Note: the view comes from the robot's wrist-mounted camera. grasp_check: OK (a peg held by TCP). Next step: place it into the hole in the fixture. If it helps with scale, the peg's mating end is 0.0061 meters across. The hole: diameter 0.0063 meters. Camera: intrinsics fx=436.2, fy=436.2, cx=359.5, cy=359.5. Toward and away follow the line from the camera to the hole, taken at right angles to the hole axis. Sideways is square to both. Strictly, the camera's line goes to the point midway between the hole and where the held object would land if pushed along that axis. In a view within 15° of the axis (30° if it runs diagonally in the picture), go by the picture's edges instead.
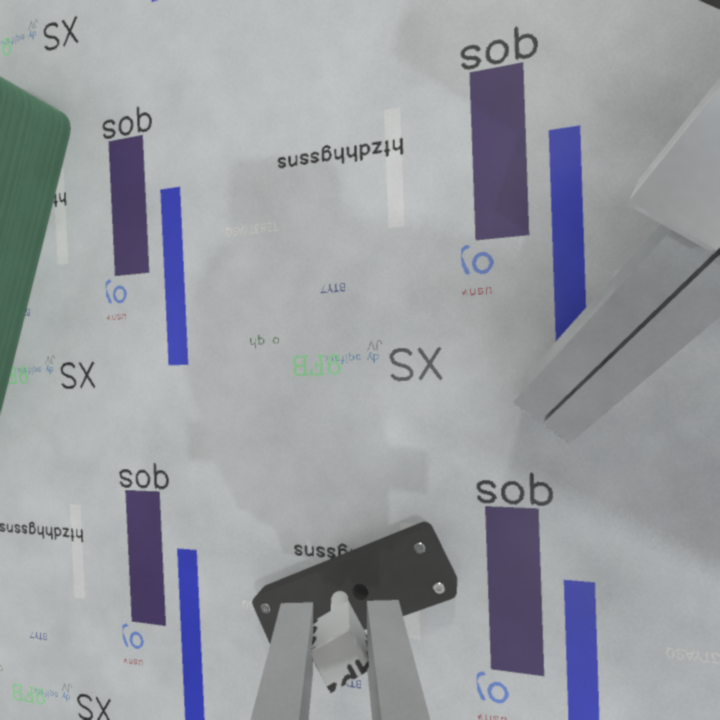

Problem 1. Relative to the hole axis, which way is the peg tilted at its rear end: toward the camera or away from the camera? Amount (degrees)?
toward, 11°
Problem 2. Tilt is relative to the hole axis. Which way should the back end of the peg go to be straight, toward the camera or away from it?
Away from the camera, by 11°.
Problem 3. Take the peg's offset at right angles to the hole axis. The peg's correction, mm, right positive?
5.4 mm
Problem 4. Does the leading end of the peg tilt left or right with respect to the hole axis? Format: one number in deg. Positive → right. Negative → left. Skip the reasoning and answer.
-13
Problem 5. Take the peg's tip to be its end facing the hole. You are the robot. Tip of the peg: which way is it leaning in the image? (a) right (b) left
b
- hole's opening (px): (360, 591)
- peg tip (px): (339, 599)
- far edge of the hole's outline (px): (356, 598)
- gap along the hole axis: 9.5 mm
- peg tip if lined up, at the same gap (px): (353, 606)
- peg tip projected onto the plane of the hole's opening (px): (347, 585)
